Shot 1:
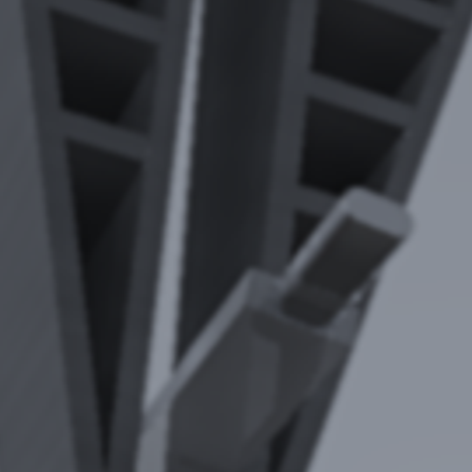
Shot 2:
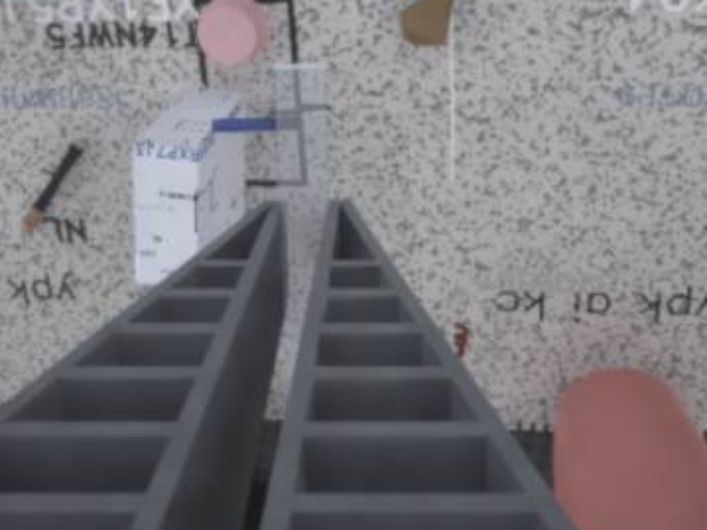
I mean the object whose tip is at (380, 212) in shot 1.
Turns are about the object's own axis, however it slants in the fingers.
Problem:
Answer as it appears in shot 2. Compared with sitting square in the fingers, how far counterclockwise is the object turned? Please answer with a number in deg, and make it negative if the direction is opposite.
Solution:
6
